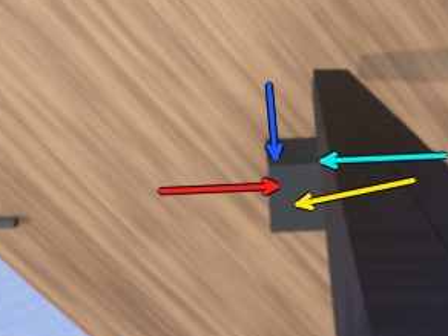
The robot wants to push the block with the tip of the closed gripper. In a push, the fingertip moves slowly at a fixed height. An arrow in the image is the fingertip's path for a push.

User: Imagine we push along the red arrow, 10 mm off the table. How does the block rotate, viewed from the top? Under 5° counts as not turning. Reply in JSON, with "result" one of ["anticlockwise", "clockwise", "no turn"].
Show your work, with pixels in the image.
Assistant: The push goes from [160, 191] to [276, 186].
In the image, it goes mostly right.
The center of mass is at [300, 183].
The push's line passes through the center of mass.
Pushing right, through the center of mass, slides it with almost no turn.
Answer: {"result": "no turn"}
